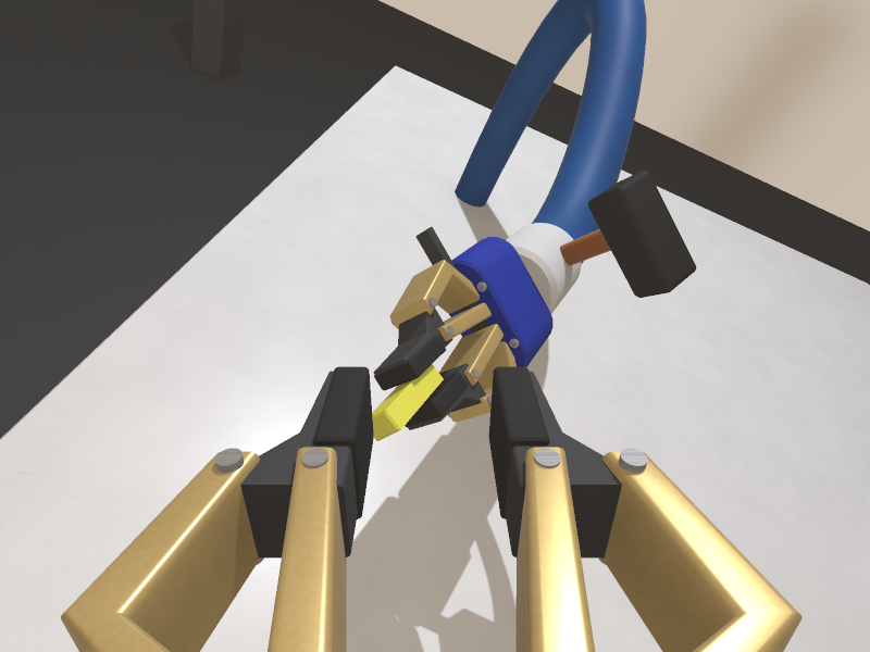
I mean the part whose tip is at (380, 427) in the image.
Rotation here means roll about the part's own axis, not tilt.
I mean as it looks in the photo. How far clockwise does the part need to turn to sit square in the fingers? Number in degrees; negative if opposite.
6.8
